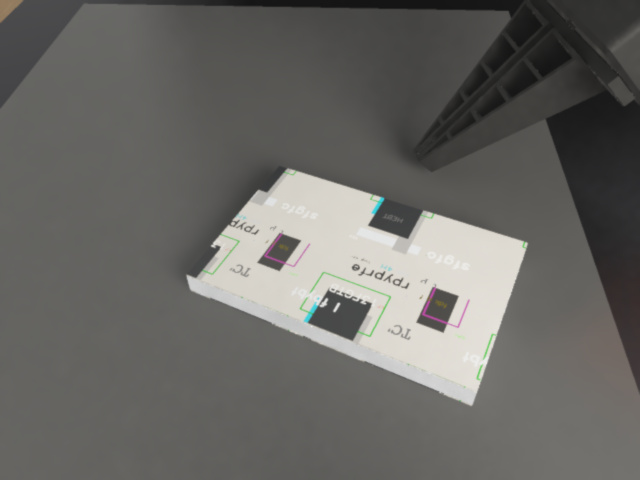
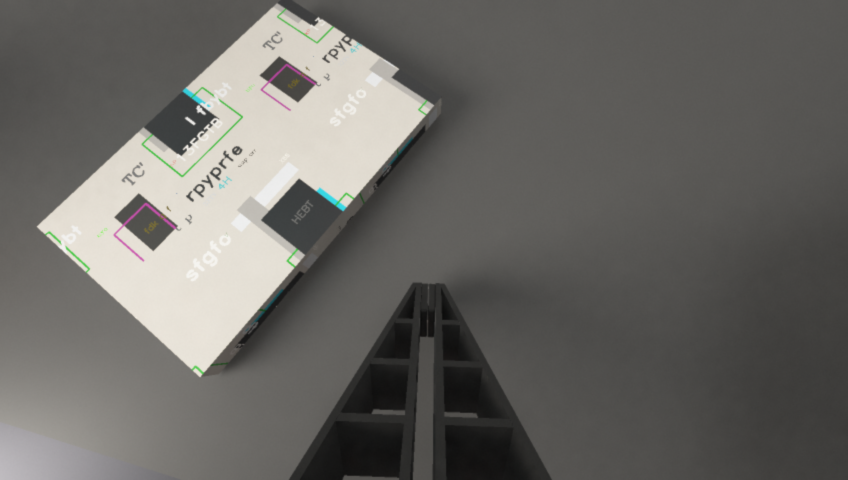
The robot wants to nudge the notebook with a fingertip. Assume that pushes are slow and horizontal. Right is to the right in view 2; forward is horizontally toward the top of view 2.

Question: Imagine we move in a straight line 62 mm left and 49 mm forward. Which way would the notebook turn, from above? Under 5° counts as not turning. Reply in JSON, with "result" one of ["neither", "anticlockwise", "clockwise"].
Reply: {"result": "neither"}
